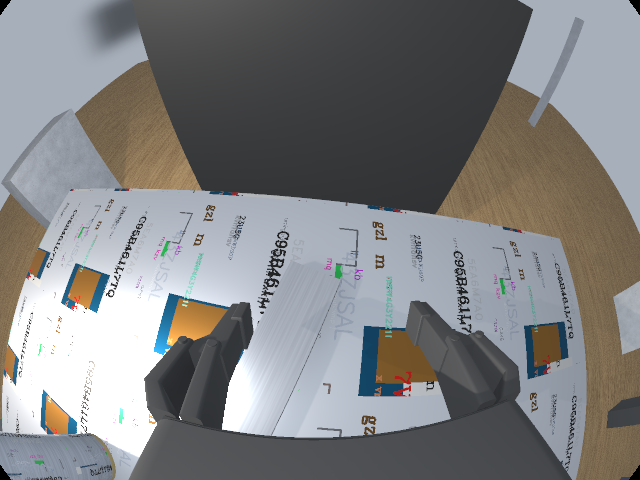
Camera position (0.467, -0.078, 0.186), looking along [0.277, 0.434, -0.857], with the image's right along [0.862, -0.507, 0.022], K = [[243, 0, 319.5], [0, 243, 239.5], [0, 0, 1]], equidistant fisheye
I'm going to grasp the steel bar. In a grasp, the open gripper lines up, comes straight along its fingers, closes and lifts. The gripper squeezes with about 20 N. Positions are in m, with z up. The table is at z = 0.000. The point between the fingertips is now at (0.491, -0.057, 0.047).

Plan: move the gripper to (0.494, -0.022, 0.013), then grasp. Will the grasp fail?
Yes
